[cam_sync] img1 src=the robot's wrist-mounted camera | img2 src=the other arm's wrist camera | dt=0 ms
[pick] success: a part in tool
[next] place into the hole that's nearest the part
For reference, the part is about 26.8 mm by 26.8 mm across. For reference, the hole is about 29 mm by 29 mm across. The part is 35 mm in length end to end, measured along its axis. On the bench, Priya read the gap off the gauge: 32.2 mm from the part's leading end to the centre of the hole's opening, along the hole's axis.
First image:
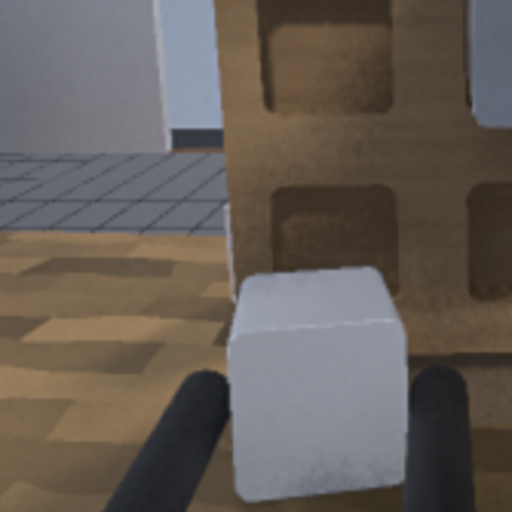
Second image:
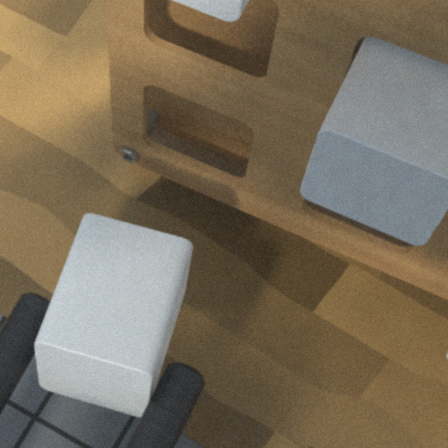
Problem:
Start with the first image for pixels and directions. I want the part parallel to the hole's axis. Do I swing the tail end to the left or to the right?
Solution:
left
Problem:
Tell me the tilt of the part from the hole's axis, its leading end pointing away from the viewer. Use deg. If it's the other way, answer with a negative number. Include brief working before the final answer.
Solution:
Leading end at (315, 338)
30 mm back along its center line: (320, 398)
If it were straight, that would be at (287, 420)
The difference has a component of 28.8 px toward the viewer
At about 5.74 px/mm, that's 28.8 / 5.74 = 5.0 mm
Its tail end leans asin(5.0 / 30) = 10° that way, so its leading end points away from the viewer
So: 10
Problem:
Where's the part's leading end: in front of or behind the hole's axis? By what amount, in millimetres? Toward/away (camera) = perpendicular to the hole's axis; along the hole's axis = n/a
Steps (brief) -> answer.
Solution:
The first image: leading end at (315, 338), hole at (335, 246)
The second image: leading end at (136, 254), hole at (195, 136)
Let g be the gap along the axis, d the offset away from the first image's camera, and s the offset to the right in the first image
s ≈ 2.4 mm
In the first image it looks 17.8 mm out along the axis: 0.34 g + 0.94 d - 0.02 s = 17.8
In the second image it looks 31.8 mm out along the axis: 0.87 g + 0.49 d + 0.08 s = 31.8
Solving: g = 32.2 mm, d = 7.3 mm
So: behind, 7.3 mm
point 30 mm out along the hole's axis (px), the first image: (316, 297)
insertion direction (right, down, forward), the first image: [-0.01, -0.22, 0.98]
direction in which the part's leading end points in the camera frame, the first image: [-0.18, -0.10, 0.98]
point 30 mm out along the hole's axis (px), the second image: (141, 234)
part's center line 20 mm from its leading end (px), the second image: (112, 324)
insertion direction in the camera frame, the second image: [0.45, -0.82, 0.36]
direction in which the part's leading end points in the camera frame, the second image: [0.29, -0.83, 0.49]
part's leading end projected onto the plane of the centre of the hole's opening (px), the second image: (192, 151)
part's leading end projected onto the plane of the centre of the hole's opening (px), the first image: (335, 278)
